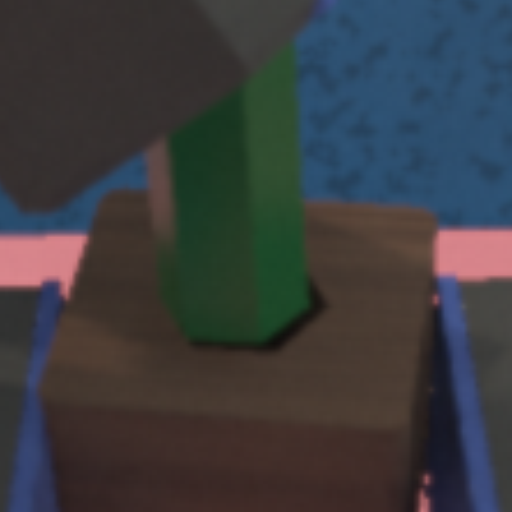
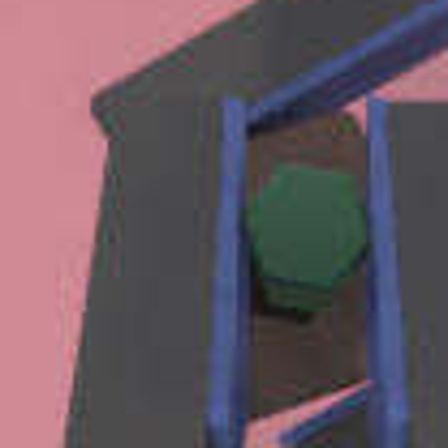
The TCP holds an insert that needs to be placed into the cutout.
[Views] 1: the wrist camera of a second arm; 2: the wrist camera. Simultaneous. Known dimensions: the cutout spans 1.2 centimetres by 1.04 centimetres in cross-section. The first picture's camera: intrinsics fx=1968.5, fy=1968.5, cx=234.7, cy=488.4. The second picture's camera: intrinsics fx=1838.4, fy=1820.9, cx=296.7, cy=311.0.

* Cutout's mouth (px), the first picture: [244, 300]
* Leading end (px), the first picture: [234, 307]
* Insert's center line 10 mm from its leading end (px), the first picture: [224, 182]
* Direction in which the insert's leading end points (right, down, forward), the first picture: [0.06, 0.76, 0.64]
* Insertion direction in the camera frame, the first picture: [0.04, 0.69, 0.72]
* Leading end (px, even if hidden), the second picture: [305, 262]
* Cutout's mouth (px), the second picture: [284, 266]
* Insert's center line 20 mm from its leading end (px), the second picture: [305, 246]
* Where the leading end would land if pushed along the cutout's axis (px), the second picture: [304, 263]
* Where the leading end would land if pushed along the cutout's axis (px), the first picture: [234, 317]
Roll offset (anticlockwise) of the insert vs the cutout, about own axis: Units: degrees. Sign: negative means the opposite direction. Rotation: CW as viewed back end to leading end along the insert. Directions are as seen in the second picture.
0
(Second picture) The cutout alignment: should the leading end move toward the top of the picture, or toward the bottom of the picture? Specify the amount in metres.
0.000 m
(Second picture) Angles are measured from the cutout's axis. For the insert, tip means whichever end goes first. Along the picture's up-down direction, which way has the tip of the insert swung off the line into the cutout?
Upward
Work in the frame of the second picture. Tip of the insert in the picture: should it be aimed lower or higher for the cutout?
lower
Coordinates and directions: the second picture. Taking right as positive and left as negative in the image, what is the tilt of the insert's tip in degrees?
5°
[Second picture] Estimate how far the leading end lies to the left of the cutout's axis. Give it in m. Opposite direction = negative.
-0.002
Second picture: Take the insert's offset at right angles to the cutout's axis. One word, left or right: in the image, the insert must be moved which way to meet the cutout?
left
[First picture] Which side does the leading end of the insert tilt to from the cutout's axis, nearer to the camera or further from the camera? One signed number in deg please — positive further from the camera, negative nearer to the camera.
-6
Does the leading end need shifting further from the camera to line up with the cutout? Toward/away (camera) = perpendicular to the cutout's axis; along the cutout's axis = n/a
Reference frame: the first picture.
Yes
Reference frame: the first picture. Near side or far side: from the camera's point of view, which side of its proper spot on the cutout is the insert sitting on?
Near side
